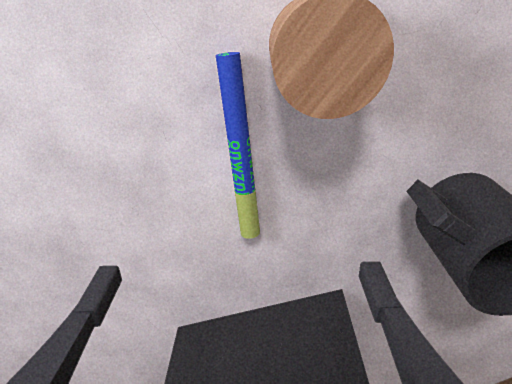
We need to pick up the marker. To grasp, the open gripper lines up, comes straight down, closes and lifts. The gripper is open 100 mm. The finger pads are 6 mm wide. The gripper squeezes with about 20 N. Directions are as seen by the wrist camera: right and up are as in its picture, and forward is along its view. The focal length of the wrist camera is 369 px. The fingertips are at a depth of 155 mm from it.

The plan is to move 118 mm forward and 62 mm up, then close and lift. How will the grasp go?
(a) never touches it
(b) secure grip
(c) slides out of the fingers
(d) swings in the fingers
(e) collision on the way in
b

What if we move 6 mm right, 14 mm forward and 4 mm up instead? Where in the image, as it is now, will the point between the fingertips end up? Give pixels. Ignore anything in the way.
[254, 255]

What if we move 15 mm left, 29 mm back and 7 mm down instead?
[190, 309]
